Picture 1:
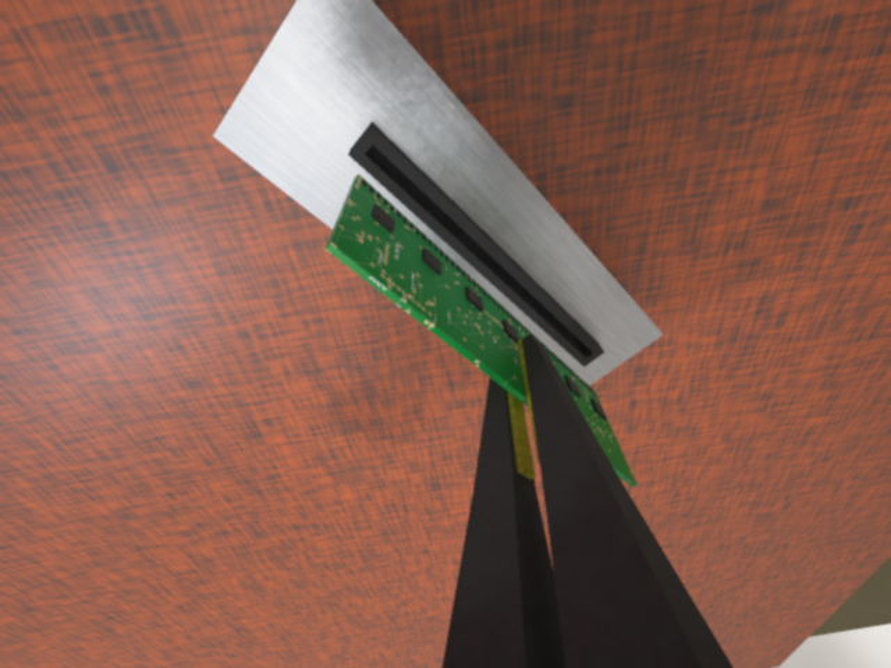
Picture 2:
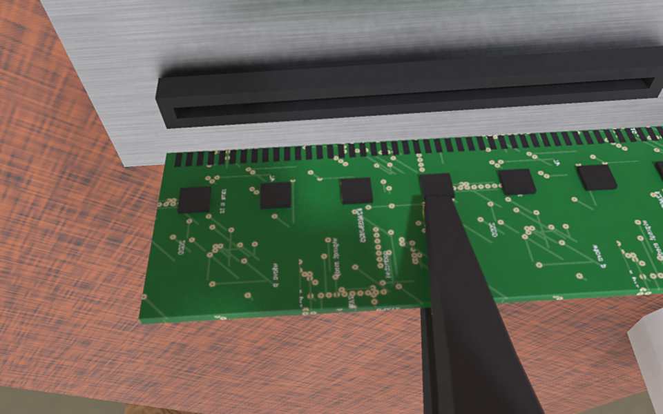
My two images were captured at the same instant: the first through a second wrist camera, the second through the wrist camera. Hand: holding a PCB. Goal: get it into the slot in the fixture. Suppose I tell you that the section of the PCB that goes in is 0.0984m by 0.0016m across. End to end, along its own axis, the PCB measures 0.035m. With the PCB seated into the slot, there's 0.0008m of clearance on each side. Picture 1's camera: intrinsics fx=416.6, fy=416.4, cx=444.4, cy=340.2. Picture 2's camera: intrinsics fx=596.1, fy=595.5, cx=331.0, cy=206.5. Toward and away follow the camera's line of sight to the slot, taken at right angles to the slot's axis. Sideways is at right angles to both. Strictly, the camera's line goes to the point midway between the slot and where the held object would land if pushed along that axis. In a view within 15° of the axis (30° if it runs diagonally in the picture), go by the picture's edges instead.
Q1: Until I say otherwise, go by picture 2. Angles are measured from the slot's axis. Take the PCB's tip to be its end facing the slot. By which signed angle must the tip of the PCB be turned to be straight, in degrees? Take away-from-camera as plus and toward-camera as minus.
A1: -3.6°
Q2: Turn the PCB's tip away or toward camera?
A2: toward
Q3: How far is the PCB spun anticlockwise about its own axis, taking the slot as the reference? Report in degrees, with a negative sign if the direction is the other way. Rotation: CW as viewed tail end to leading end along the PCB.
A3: -1.1
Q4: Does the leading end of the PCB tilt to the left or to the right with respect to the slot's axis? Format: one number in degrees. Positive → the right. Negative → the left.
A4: -1.1
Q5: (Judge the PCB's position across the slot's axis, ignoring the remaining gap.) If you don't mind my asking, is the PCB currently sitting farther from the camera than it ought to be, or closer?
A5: closer
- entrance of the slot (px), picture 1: (499, 271)
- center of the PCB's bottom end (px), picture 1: (498, 305)
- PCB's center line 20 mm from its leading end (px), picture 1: (509, 351)
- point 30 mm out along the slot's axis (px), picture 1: (523, 326)
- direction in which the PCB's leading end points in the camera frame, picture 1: [-0.04, -0.62, 0.78]
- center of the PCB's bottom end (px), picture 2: (429, 140)
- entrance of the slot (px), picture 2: (413, 98)
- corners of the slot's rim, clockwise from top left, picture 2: (178, 107), (649, 77), (643, 88), (182, 118)
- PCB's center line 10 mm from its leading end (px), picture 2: (438, 180)
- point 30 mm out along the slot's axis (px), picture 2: (435, 215)
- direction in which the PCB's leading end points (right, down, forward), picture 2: [-0.05, -0.77, 0.63]
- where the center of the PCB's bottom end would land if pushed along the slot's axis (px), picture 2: (418, 83)
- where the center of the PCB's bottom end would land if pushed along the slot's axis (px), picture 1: (488, 278)
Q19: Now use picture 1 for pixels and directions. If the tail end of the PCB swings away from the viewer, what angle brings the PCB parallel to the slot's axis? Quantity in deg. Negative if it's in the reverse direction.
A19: -1.1
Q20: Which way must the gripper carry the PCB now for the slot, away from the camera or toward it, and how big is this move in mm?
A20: Toward the camera, 0.9 mm.
